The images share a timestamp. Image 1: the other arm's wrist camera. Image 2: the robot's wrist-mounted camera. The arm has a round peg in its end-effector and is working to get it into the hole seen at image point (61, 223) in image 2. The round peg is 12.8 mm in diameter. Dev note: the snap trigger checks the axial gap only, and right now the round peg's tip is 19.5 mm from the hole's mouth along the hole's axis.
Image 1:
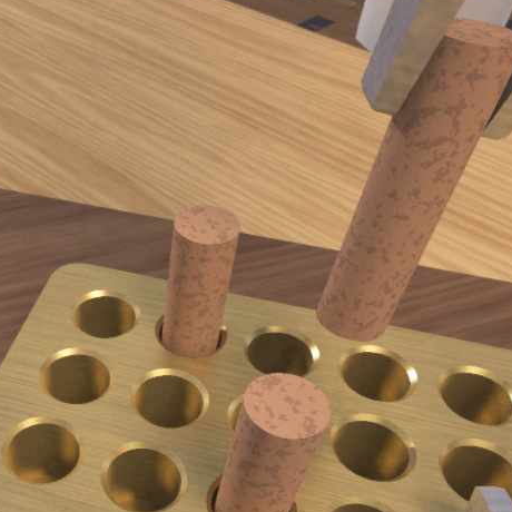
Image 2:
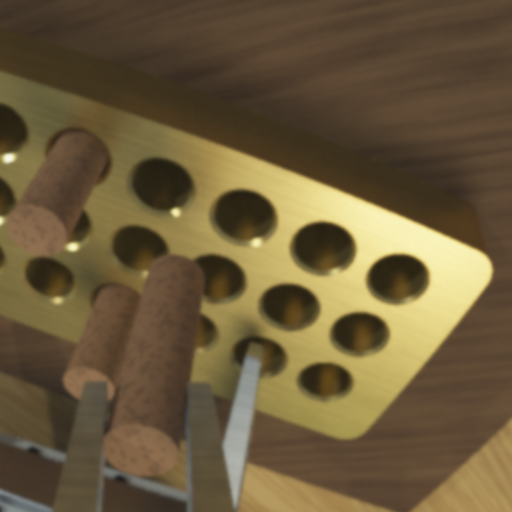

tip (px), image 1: (350, 319)
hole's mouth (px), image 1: (169, 397)
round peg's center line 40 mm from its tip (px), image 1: (445, 104)
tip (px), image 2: (175, 279)
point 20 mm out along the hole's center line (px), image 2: (35, 273)
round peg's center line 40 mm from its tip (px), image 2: (148, 410)
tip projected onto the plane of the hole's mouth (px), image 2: (190, 227)
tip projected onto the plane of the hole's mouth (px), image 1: (322, 387)
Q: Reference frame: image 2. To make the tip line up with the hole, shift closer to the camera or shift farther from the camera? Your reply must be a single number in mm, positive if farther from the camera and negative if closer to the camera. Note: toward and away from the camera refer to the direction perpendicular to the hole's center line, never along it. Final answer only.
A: 14
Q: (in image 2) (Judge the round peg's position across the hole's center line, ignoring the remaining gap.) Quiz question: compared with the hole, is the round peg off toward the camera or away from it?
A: Toward it
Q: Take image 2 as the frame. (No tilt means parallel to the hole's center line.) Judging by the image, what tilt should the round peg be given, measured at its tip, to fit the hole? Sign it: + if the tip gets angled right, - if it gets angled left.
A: 2°
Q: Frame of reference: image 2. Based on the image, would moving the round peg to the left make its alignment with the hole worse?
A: No
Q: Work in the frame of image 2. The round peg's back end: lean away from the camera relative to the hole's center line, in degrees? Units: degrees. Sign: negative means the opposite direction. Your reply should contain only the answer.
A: -6
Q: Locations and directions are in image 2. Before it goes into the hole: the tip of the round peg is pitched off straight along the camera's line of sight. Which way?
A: Away from the lens
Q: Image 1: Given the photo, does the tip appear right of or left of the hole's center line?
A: right
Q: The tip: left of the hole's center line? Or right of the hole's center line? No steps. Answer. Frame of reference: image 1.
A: right
